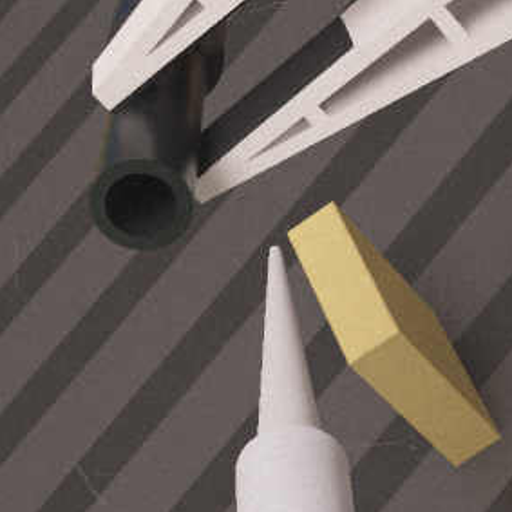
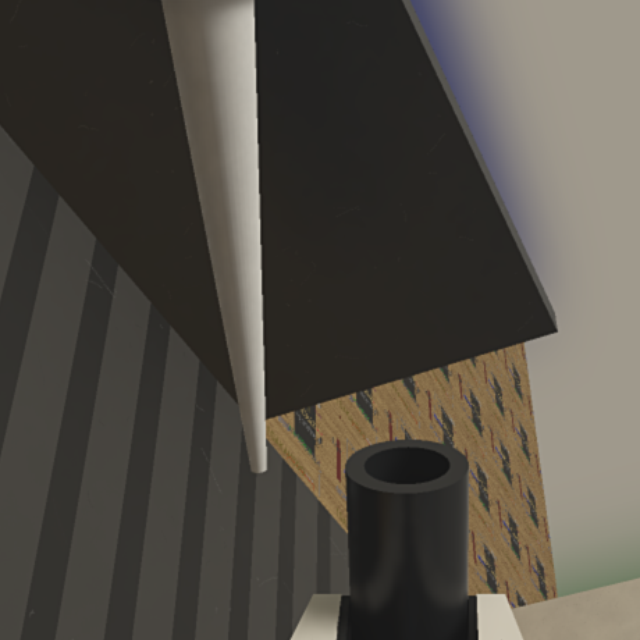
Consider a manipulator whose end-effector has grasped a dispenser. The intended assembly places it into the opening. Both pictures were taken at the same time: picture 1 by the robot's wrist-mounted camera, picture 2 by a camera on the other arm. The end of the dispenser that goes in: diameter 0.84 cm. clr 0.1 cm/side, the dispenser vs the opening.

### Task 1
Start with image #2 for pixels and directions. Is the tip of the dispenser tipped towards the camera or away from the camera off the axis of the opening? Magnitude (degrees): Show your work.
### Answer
If it were straight, the dispenser would be seen about 64° from end-on
It's seen about 63° from end-on
Its rear end leans 64 - 63 = 1° towards the camera, so its tip points away from the camera
Answer: 1° away
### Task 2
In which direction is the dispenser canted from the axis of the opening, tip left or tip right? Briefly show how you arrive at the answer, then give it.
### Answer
Tip at (258, 469)
30 mm back along its center line: (229, 199)
If it were straight, that would be at (240, 197)
The difference has a component of 9.9 px left
At about 10.21 px/mm, that's 9.9 / 10.21 = 1.0 mm
Its rear end leans asin(1.0 / 30) = 2° that way, so its tip points right
Answer: right
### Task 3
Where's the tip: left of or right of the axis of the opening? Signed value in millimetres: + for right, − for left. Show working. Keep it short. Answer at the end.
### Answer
Tip at (258, 469), opening at (407, 465)
Gap along the axis ≈ 5.1 mm
Pushed straight in, it lands at (261, 510)
Its miss has a component of 146.9 px left
Scale that way ≈ 8.69 px/mm
Offset = 146.9 / 8.69 = 16.9 mm
Answer: -16.9
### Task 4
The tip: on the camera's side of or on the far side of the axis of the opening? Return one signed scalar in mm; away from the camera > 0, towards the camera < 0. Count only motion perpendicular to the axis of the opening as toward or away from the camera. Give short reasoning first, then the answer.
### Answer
Image #2: tip at (258, 469), opening at (407, 465)
Image #1: tip at (275, 250), opening at (141, 205)
Let g be the gap along the axis, d the offset away from image #2's camera, and s the offset to the right in image #2
s ≈ -16.9 mm
In image #2 it looks -0.2 mm out along the axis: 0.9 g + 0.43 d + 0.03 s = -0.2
In image #1 it looks 19.6 mm across the axis (right is positive): -0.55 d - 0.84 s = 19.6
Solving: g = 5.0 mm, d = -9.8 mm
Answer: -9.8
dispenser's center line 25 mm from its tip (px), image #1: (282, 348)
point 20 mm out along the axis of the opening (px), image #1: (130, 277)
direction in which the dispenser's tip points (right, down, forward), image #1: [-0.10, -0.55, 0.83]
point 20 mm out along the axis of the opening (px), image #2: (404, 306)
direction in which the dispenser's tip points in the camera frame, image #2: [0.03, 0.91, 0.42]
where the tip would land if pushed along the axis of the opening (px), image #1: (275, 233)
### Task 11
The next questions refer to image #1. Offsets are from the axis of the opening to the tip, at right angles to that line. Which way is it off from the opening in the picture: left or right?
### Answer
Right
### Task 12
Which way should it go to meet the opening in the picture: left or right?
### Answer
Left
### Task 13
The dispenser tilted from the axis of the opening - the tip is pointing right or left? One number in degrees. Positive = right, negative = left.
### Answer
-2
